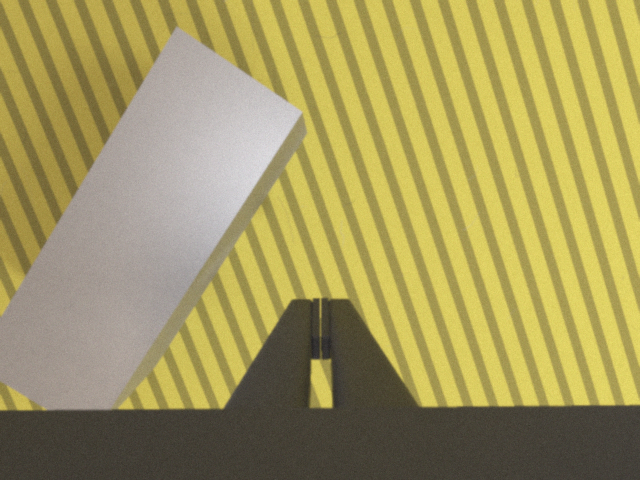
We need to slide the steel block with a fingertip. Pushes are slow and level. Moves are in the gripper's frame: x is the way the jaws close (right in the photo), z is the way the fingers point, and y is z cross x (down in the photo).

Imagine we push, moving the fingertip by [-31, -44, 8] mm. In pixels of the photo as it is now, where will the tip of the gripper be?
[212, 155]

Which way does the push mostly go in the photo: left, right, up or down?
up

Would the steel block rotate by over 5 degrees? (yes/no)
yes

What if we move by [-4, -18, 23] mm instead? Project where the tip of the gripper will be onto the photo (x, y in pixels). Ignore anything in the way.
[306, 227]

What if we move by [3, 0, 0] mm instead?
[329, 307]

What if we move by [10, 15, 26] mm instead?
[347, 315]

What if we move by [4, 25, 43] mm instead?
[331, 318]
